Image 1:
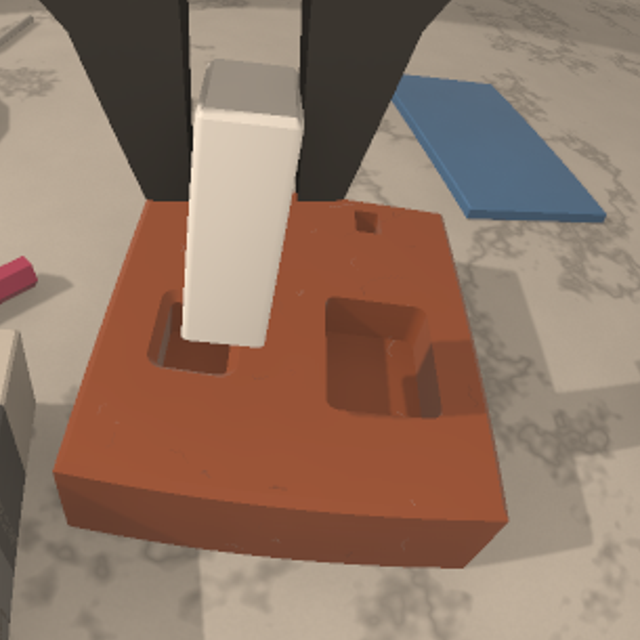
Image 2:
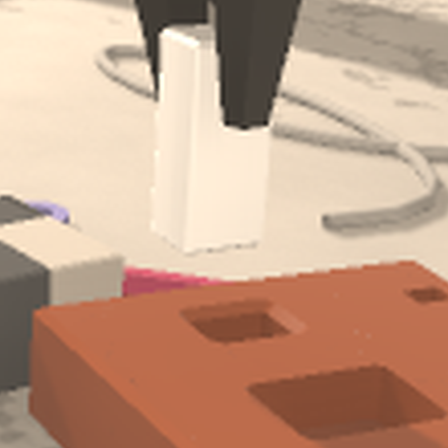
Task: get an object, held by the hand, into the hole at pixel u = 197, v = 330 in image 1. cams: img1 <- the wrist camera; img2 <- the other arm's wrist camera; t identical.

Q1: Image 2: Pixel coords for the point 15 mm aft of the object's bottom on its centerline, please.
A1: (212, 152)
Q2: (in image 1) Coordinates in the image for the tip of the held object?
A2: (225, 308)
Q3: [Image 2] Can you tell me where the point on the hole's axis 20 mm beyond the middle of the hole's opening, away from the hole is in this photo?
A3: (252, 210)
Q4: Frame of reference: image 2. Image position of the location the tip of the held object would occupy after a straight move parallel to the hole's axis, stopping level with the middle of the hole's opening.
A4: (198, 339)
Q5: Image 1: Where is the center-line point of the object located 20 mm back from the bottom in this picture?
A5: (239, 194)
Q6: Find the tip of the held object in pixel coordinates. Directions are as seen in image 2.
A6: (206, 240)
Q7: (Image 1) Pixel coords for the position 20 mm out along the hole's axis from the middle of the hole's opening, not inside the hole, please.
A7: (205, 242)
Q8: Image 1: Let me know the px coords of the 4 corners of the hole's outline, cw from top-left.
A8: (172, 294), (236, 303), (226, 369), (156, 359)
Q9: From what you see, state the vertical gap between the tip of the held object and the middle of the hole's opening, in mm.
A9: 17.7
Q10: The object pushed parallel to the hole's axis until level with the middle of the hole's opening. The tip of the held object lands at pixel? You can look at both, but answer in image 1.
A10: (216, 384)
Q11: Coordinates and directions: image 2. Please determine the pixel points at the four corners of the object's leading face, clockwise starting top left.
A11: (156, 235), (225, 225), (256, 245), (186, 255)
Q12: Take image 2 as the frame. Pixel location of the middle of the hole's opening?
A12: (243, 320)
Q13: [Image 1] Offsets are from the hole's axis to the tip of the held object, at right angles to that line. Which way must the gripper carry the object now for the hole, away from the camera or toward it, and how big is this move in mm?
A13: Away from the camera, 11.7 mm.
